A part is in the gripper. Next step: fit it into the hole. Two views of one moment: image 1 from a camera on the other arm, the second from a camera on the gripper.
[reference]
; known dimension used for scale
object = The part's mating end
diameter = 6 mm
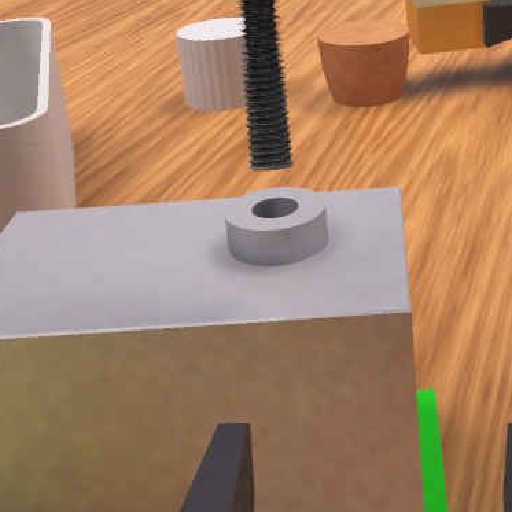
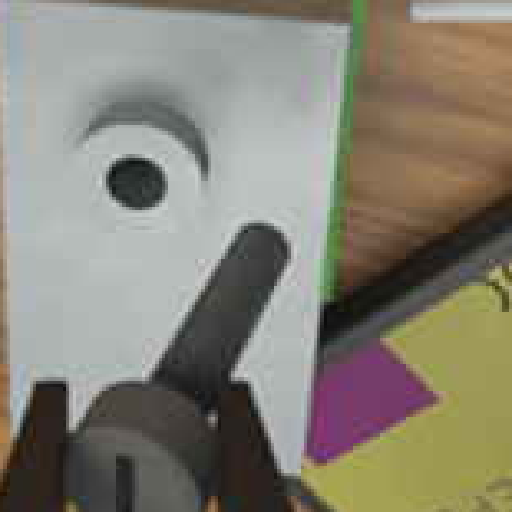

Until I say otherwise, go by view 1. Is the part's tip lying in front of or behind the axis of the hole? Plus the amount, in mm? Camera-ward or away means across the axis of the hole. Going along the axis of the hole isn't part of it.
15 mm in front

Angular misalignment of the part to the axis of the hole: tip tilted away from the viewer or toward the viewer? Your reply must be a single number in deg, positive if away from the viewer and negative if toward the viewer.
-13

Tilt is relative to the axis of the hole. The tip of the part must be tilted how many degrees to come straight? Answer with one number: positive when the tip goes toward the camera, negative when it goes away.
-13°

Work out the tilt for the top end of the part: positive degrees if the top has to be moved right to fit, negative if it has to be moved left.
-2°

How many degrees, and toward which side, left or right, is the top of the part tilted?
2 degrees, right
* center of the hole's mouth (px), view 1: [275, 207]
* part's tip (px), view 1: [271, 167]
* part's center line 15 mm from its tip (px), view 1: [262, 54]
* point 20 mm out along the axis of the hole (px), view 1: [260, 81]
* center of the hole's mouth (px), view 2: [136, 183]
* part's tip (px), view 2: [263, 246]
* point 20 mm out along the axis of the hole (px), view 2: [101, 289]
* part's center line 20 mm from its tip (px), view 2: [194, 371]
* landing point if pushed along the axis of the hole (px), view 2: [270, 180]
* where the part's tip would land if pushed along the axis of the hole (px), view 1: [281, 253]
